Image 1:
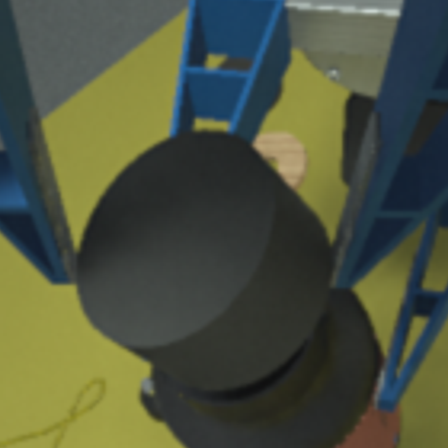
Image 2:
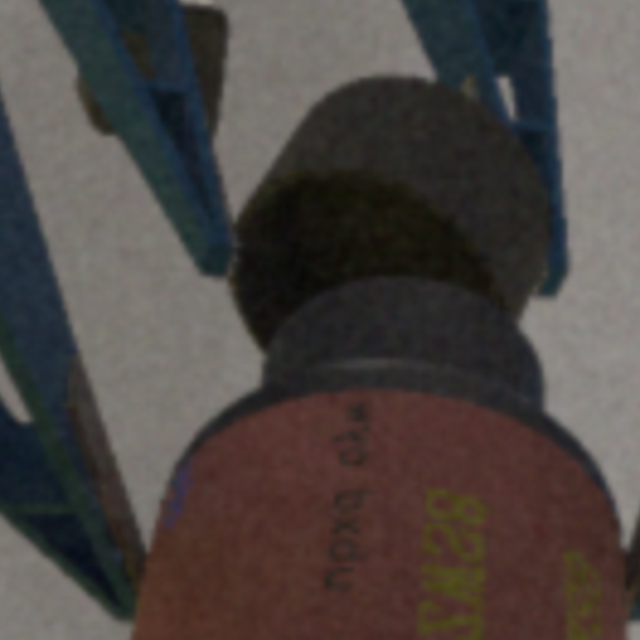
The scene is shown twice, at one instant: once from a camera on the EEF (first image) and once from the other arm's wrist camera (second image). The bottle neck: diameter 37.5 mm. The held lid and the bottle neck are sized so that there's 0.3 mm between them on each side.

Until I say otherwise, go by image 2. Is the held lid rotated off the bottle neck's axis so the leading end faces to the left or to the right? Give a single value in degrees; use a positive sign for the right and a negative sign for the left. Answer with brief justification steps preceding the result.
Leading end at [363, 306]
20 mm back along its center line: [410, 222]
If it were straight, that would be at [373, 219]
The difference has a component of 36.9 px to the right
At about 6.87 px/mm, that's 36.9 / 6.87 = 5.4 mm
Its rear end leans asin(5.4 / 20) = 16° that way, so its leading end points to the left
=> -16
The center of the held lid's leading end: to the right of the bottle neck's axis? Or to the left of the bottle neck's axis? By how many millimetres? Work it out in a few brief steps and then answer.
Leading end at [363, 306], bottle neck at [402, 395]
Gap along the axis ≈ 17.1 mm
Pushed straight on, it lands at [354, 388]
Its miss has a component of 49.1 px to the left
Scale that way ≈ 7.64 px/mm
Offset = 49.1 / 7.64 = 6.4 mm
=> 6.4 mm left
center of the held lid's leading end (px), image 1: [234, 288]
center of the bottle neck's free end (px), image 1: [227, 319]
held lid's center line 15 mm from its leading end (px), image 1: [191, 254]
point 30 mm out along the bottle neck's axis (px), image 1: [181, 260]
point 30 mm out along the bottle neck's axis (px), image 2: [414, 255]
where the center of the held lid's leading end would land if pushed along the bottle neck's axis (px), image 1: [256, 320]
